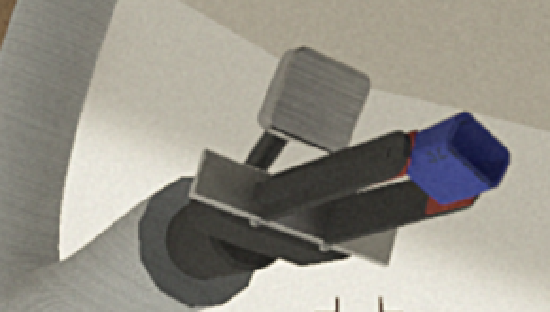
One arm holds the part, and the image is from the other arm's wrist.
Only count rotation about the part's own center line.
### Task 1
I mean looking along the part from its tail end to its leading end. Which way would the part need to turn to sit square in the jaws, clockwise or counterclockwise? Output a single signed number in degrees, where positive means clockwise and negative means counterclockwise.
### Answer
18
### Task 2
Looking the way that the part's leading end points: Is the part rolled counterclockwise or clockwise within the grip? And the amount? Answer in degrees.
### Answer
Counterclockwise, 18°
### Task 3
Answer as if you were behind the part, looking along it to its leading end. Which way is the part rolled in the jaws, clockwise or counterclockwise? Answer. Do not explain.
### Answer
Counterclockwise
